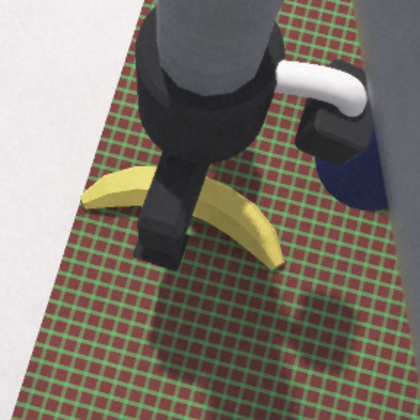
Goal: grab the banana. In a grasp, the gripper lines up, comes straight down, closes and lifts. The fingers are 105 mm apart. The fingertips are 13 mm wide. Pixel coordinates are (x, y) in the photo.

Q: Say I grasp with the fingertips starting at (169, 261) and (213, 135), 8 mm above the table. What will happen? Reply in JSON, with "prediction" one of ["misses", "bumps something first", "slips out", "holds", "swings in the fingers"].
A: {"prediction": "holds"}
